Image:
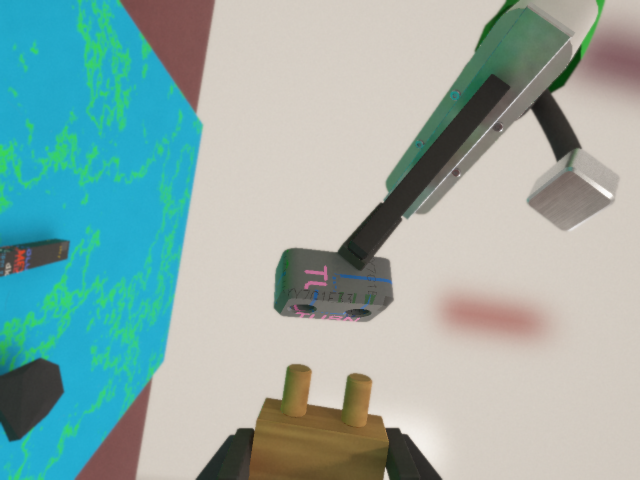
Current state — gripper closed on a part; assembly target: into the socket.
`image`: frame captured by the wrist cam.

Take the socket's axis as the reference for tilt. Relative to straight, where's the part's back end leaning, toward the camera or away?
It's leaning away from the camera.

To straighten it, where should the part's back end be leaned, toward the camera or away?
It should be leaned toward the camera.

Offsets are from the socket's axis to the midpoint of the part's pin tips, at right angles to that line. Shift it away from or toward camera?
Toward

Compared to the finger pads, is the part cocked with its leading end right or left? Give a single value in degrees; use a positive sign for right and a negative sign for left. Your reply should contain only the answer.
9

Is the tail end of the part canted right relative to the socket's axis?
no

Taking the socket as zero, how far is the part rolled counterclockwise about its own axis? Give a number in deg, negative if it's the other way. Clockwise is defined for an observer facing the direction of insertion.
15

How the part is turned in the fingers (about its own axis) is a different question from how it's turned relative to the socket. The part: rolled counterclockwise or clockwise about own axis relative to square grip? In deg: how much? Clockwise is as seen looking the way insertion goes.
counterclockwise, 2°
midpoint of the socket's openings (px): [330, 311]
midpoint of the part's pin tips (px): [329, 372]
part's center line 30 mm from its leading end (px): [315, 466]
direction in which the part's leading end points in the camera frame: [0.15, -0.99, -0.01]
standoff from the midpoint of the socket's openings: 19.3 mm
